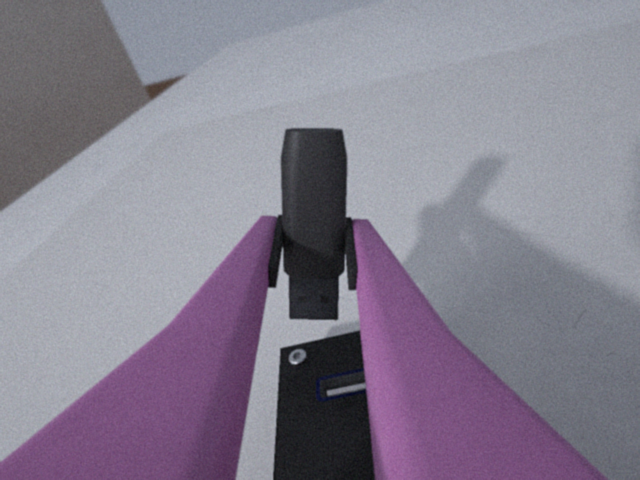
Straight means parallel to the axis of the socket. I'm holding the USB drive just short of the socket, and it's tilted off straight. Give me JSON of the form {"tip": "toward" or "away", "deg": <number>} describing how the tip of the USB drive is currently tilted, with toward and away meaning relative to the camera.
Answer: {"tip": "toward", "deg": 10}

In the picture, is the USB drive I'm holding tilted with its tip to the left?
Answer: Yes

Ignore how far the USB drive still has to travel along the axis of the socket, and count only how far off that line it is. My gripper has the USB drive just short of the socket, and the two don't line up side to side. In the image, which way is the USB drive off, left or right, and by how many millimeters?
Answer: Left, 1 mm

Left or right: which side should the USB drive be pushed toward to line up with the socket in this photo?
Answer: right

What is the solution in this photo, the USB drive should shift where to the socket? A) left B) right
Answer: B

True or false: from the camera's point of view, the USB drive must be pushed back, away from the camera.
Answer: False

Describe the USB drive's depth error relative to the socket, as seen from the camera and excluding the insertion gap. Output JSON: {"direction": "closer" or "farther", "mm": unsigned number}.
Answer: {"direction": "farther", "mm": 11}
